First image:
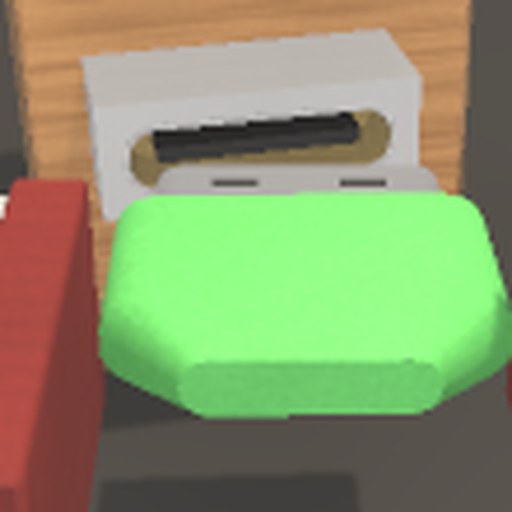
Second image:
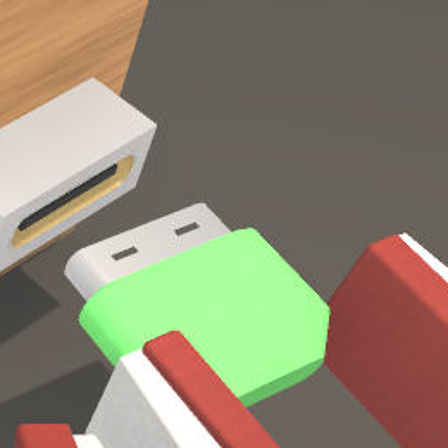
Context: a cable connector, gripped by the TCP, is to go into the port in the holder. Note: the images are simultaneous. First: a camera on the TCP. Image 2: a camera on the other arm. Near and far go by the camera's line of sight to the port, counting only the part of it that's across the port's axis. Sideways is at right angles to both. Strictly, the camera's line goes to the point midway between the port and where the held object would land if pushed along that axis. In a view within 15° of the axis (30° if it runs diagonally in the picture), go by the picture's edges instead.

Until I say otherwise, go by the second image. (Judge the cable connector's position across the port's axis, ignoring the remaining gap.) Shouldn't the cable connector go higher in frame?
No
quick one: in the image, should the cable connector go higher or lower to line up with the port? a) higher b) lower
b
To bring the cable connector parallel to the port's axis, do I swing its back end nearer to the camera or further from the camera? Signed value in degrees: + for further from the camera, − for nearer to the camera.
6.6
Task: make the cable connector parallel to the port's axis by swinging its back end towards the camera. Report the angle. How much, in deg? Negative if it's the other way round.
-6.6
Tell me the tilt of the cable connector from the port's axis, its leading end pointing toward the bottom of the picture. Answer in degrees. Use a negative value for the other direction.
-8.1
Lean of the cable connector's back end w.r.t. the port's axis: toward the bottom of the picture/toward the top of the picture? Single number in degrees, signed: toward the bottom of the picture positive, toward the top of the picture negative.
8.1
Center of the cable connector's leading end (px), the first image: (297, 191)
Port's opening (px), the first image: (262, 148)
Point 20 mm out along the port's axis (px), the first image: (306, 244)
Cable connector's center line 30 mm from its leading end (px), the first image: (310, 384)
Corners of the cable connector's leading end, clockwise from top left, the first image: (156, 165), (438, 163), (434, 216), (158, 218)
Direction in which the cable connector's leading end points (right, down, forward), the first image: [-0.03, -0.54, 0.84]
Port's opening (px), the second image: (74, 200)
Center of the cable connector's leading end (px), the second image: (135, 238)
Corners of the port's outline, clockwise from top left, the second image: (15, 223), (138, 149), (127, 180), (8, 253)
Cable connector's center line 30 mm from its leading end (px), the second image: (266, 386)
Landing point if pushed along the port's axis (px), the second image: (80, 193)
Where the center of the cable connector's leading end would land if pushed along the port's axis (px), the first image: (272, 140)
